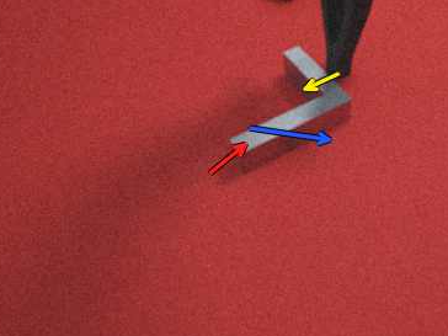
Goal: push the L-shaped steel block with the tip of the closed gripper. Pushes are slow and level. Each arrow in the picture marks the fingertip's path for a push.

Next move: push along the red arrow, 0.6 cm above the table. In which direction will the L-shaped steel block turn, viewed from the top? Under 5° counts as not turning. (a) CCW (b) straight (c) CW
b
